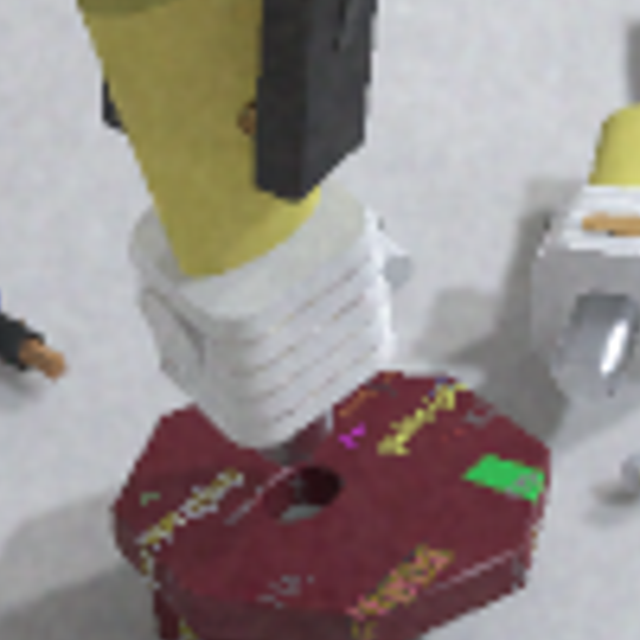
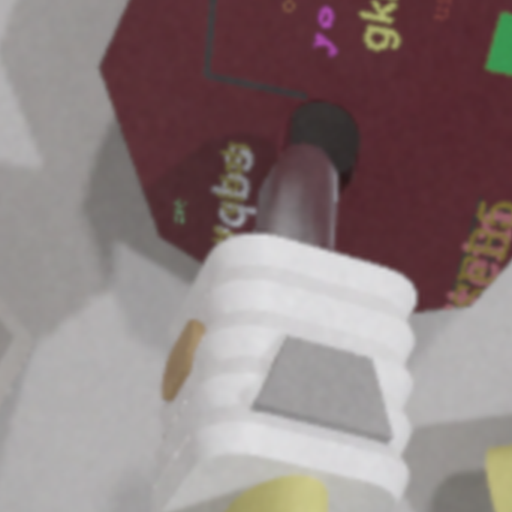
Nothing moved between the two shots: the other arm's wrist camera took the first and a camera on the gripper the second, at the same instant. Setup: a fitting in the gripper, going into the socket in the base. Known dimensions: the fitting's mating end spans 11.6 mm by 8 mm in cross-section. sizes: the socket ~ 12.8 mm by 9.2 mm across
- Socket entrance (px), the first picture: [299, 491]
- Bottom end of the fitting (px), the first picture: [295, 441]
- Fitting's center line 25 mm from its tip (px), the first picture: [271, 328]
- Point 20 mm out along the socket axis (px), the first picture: [289, 366]
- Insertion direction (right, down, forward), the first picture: [0.02, 0.92, 0.38]
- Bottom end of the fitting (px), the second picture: [299, 169]
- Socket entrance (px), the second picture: [317, 154]
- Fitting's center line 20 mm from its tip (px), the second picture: [287, 313]
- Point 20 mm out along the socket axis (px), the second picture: [285, 243]
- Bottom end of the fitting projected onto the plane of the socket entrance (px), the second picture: [310, 140]
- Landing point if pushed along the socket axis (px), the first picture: [298, 483]
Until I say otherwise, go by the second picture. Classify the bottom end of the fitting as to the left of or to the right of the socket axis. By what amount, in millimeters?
1.5 mm left
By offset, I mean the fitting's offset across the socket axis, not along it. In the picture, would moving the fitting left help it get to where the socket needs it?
No
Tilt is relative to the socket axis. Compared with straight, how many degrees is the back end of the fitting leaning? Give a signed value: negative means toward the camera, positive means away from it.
+18°
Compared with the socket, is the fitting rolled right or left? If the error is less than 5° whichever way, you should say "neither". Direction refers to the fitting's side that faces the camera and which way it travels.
Right
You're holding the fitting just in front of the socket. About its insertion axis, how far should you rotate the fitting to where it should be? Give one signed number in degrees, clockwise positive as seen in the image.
-17°
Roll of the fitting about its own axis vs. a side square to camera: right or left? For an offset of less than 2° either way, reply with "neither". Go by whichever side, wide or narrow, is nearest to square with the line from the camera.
Right
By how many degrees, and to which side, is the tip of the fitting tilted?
13° to the left
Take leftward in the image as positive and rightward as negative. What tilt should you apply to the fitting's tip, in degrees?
-13°
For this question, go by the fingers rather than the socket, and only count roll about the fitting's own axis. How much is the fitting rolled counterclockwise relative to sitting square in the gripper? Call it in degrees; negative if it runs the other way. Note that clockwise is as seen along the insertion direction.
-20
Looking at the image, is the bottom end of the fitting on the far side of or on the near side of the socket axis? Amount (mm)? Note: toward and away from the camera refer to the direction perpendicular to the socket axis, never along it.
1.3 mm to the near side
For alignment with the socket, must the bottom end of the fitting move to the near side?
No
